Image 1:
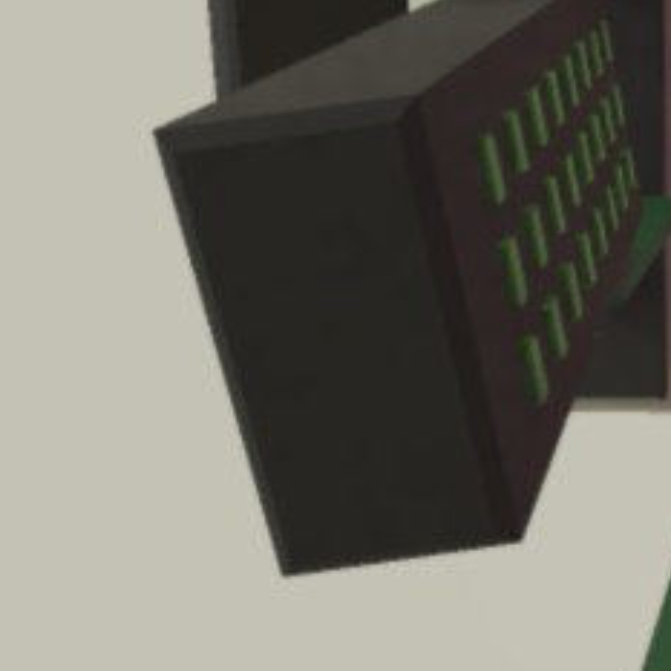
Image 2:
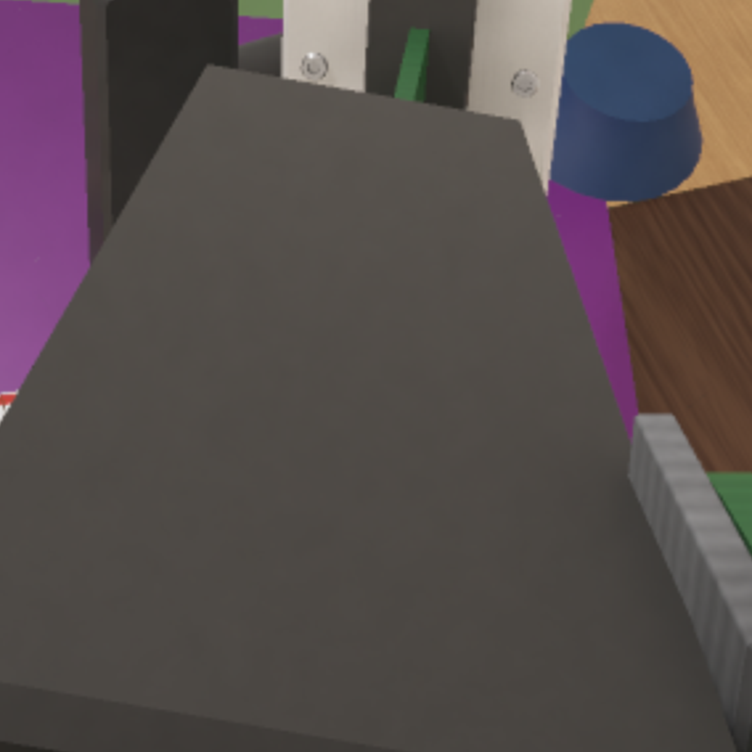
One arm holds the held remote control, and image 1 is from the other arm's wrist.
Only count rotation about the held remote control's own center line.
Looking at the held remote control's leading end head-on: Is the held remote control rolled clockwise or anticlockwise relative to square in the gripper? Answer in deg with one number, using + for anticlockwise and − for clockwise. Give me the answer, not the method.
9

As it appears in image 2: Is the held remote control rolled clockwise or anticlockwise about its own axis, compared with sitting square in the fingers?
Clockwise

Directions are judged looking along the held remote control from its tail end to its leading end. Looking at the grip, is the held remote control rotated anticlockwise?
No

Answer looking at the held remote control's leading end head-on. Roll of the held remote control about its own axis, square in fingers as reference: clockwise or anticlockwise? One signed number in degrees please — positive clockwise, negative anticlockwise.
-9
